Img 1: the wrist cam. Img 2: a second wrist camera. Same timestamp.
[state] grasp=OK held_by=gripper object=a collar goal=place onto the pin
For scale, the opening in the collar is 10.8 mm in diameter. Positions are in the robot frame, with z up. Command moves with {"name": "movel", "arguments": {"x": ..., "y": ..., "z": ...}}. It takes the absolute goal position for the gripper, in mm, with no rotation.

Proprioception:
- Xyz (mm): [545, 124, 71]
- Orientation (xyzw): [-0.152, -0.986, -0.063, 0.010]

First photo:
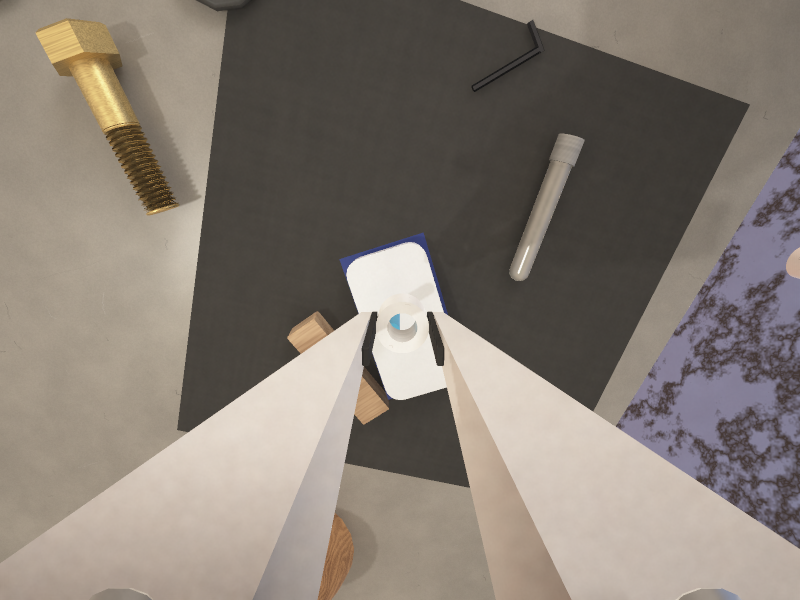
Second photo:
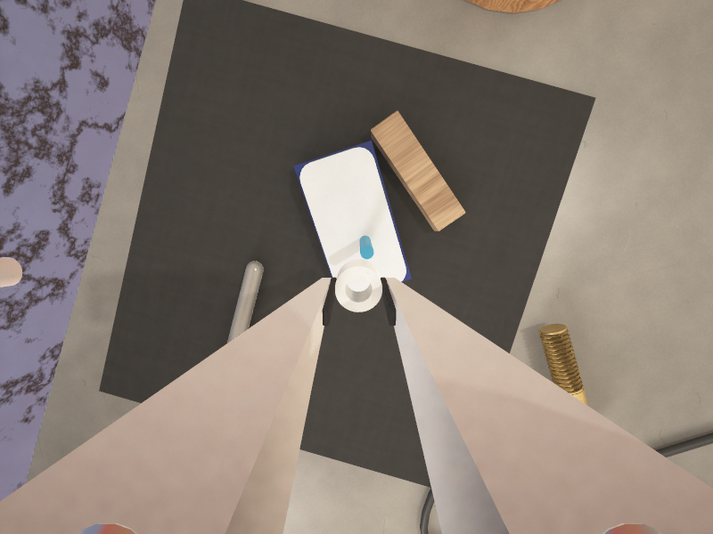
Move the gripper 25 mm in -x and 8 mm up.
{"name": "movel", "arguments": {"x": 520, "y": 124, "z": 79}}
